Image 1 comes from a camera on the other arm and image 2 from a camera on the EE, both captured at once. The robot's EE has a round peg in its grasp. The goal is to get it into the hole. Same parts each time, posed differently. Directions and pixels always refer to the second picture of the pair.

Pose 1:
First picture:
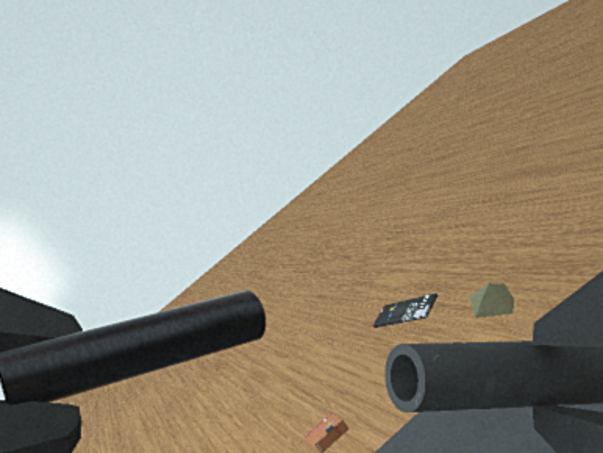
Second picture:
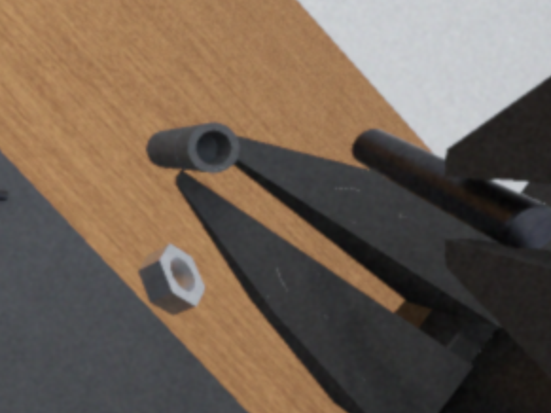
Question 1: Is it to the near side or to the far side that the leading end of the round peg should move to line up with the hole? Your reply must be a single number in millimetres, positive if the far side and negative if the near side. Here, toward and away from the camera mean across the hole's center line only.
-16.9
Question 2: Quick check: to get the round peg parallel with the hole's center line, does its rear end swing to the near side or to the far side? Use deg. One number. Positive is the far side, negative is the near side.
-3

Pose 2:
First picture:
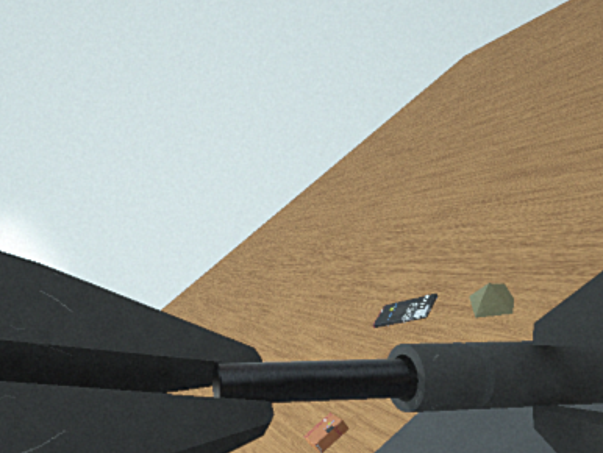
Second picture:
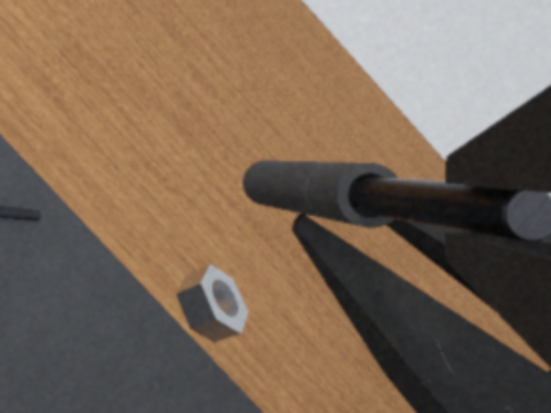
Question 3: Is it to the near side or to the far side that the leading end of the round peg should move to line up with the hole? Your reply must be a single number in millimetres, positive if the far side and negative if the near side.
0.0
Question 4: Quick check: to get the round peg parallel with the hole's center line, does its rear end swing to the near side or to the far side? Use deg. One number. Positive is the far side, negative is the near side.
0

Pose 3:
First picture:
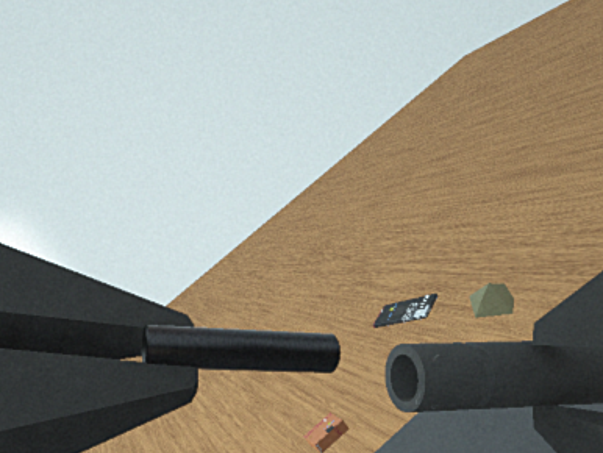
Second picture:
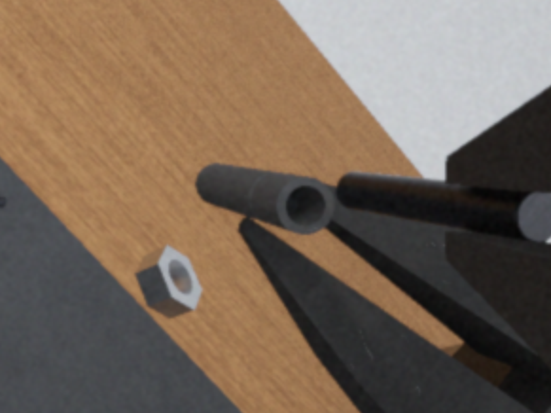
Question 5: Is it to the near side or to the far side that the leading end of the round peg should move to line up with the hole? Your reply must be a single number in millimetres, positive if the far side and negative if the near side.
-0.5
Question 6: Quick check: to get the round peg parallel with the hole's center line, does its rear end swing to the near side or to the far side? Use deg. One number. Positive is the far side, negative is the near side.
-5
